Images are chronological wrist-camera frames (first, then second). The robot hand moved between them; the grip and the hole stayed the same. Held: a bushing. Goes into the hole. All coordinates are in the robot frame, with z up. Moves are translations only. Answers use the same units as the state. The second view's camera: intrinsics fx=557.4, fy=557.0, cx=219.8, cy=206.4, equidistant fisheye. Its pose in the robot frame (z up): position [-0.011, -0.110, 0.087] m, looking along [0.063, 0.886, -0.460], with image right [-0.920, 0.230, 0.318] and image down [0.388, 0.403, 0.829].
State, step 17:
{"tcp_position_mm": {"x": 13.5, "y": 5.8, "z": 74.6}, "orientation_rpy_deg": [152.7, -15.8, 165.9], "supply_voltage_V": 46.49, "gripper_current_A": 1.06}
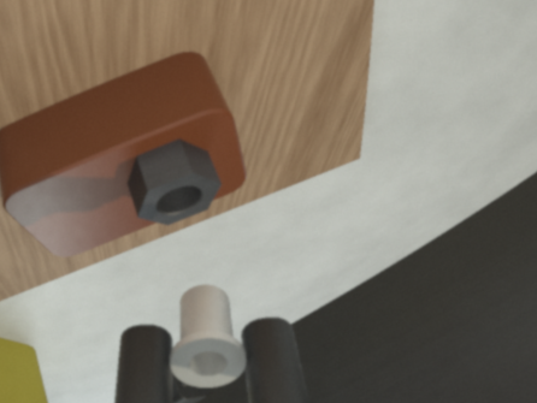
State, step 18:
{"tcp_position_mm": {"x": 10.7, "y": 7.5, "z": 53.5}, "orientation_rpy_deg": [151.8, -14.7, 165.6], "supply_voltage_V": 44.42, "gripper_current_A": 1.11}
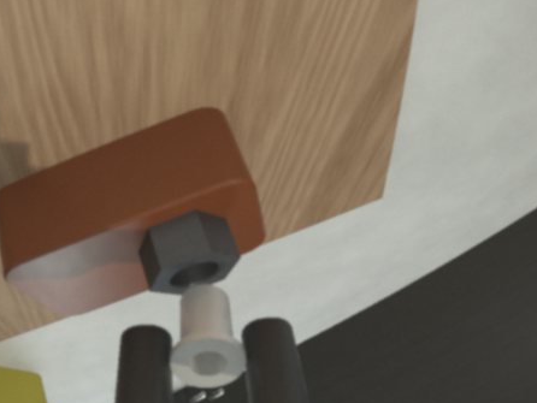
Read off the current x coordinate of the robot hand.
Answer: 10.7

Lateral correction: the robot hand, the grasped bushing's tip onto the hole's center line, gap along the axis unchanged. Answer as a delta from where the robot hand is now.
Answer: {"x": -0.2, "y": -0.9, "z": 0.0}

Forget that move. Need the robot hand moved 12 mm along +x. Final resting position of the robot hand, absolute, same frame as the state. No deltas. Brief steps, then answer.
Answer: Now at {"x": 10.7, "y": 7.5, "z": 53.5}
Move by {"x": 12.0, "y": 0.0, "z": 0.0}
x: 10.7 + 12.0 = 22.7
y: 7.5 + 0.0 = 7.5
z: 53.5 + 0.0 = 53.5
Answer: {"x": 22.7, "y": 7.5, "z": 53.5}
